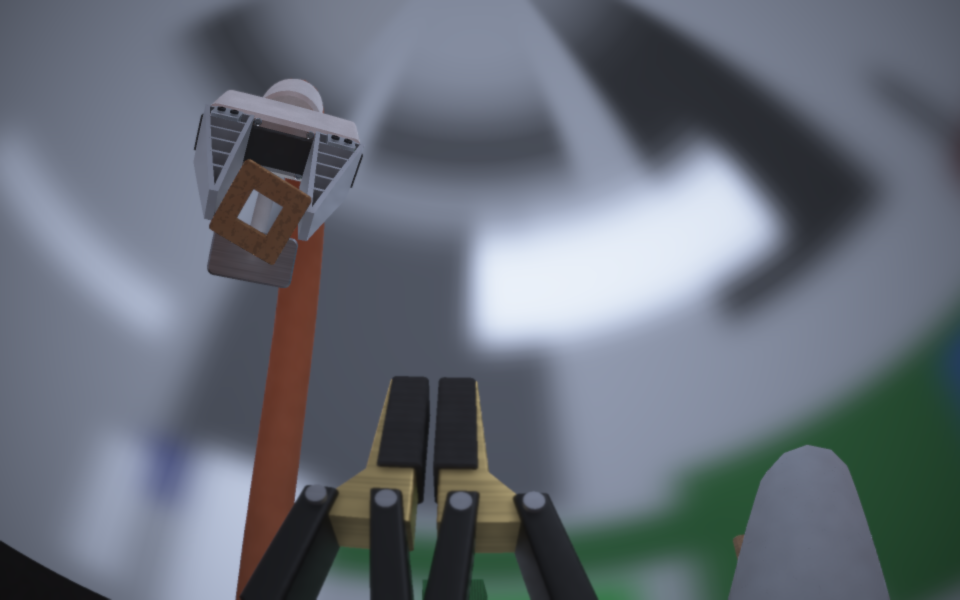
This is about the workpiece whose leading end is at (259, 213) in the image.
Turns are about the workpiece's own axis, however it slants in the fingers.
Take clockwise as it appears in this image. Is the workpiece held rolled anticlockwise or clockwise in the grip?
clockwise

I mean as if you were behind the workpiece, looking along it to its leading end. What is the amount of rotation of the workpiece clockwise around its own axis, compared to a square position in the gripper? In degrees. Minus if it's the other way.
-17.4

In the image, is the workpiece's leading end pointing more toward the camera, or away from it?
toward
